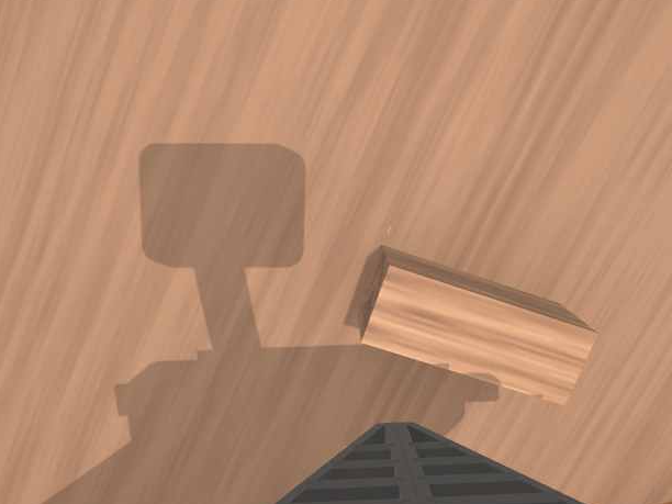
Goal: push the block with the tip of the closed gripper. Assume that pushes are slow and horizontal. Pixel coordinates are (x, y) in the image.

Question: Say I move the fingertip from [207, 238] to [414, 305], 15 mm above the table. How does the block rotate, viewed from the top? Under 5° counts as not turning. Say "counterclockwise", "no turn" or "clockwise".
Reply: no turn
